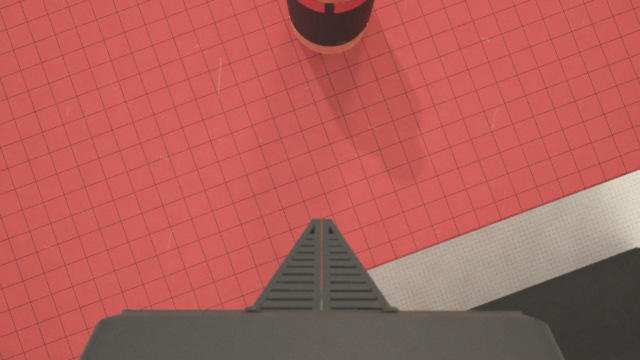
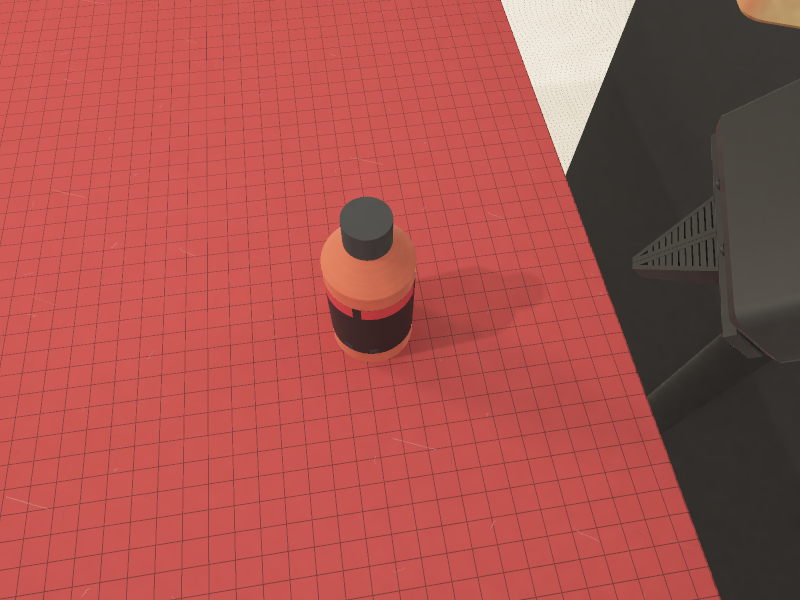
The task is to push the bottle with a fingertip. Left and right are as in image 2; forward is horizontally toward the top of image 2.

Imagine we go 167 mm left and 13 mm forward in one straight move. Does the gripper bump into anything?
No.
